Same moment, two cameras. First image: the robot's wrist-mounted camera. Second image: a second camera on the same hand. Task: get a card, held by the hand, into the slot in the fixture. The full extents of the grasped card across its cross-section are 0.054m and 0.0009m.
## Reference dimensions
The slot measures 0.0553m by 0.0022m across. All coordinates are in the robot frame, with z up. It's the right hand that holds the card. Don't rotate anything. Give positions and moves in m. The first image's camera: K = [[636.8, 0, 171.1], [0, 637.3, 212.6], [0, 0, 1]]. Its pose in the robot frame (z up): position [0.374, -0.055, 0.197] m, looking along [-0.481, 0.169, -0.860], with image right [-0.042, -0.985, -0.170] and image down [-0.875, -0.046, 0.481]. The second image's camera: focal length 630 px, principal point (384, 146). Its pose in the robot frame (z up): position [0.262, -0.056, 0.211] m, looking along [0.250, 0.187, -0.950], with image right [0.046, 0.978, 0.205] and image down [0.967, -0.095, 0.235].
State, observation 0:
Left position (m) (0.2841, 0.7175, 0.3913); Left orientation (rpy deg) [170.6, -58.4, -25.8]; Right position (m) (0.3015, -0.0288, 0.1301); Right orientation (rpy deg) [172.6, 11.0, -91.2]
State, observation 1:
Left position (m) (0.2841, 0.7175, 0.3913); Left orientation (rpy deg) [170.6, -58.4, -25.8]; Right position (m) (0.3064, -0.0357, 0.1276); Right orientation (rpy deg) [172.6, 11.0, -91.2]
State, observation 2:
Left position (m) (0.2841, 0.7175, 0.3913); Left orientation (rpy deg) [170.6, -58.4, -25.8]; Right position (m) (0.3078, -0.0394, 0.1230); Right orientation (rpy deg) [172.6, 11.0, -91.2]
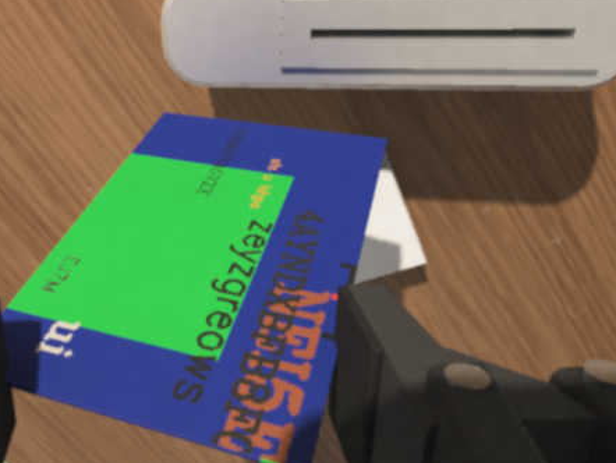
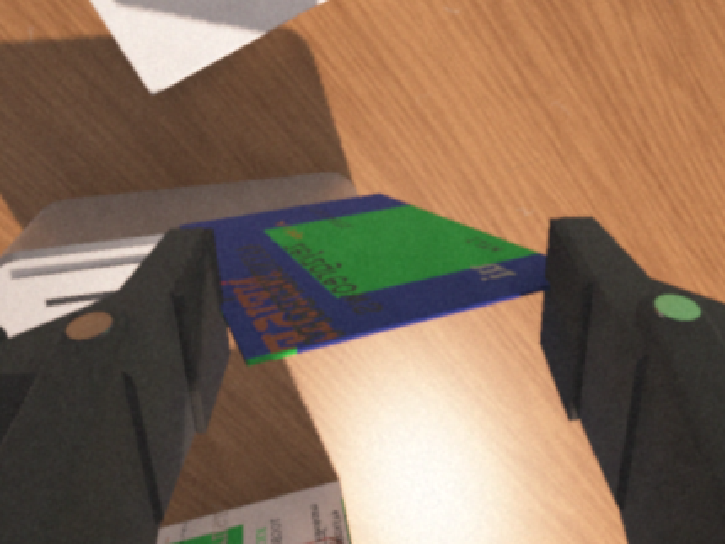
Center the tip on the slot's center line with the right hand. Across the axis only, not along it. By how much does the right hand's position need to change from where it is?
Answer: (0.0203, -0.0362, 0.0000)
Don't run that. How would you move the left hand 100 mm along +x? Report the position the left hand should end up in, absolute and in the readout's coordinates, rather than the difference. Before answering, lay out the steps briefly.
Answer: Now at (0.2841, 0.7175, 0.3913)
Move by (0.1000, 0.0000, 0.0000)
x: 0.2841 + 0.1000 = 0.3841
y: 0.7175 + 0.0000 = 0.7175
z: 0.3913 + 0.0000 = 0.3913
Final answer: (0.3841, 0.7175, 0.3913)
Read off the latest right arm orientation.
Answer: [172.6, 11.0, -91.2]
